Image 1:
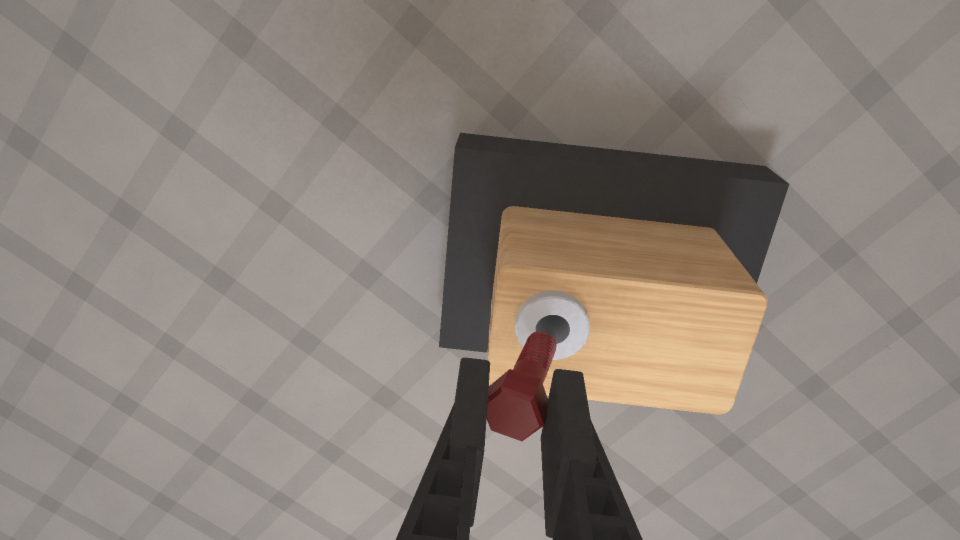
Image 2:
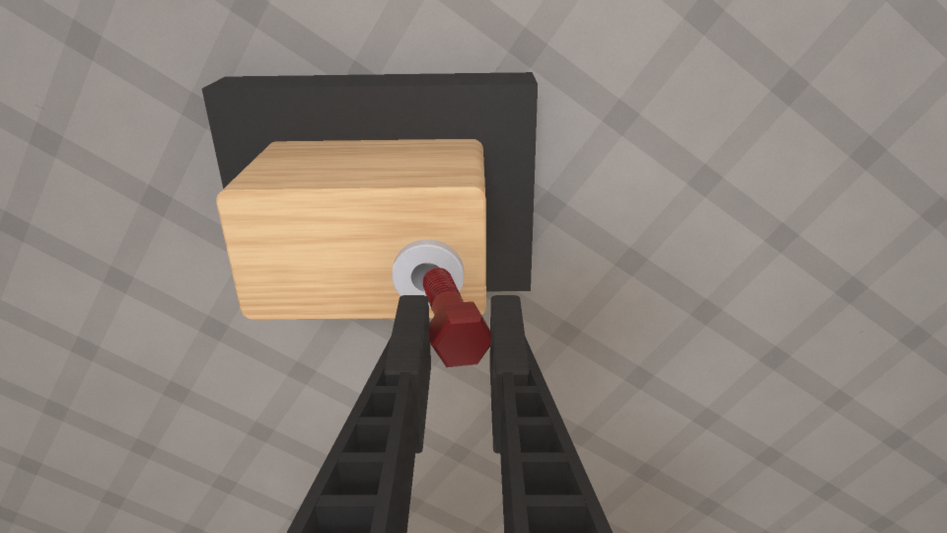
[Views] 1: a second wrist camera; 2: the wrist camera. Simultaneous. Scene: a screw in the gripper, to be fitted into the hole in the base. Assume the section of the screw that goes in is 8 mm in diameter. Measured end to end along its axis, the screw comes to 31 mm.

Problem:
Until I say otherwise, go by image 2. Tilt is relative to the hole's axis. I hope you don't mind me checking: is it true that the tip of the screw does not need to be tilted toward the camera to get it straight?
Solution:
No

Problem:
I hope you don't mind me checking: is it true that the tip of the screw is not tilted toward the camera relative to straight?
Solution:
Yes

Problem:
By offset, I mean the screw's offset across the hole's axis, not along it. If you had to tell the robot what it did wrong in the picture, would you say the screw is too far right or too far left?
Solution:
I'd say it's too far right.

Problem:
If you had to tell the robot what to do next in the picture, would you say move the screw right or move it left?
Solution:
I'd say move it left.

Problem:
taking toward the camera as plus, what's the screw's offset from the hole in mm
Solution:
+2 mm

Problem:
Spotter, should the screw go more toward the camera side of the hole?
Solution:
No

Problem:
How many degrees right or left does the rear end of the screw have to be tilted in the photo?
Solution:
14.1° left.
